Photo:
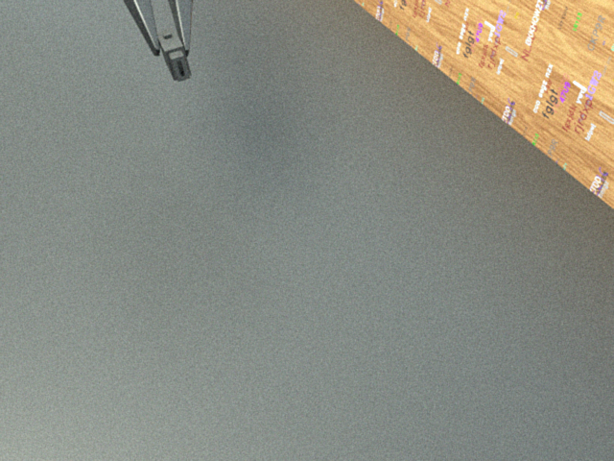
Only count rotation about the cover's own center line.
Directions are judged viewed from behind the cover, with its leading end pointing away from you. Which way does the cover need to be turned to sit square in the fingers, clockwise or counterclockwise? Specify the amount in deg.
19° counterclockwise
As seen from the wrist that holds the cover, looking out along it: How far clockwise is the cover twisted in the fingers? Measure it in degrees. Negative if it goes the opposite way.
+19
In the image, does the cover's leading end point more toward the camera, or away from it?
toward
